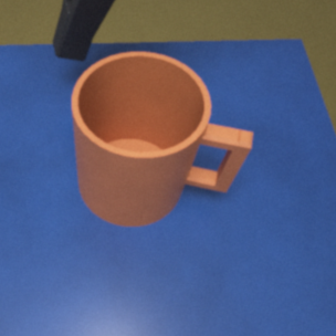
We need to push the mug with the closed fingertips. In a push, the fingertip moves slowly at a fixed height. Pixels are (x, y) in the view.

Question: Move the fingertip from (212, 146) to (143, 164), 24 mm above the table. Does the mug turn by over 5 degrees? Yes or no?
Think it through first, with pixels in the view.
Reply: In the view, it goes mostly left.
The center of mass is at (142, 153). Projected to the push's height, it's at (141, 163).
The push's line passes through the center of mass.
Pushing left, through the center of mass, slides it with almost no turn.
Answer: No
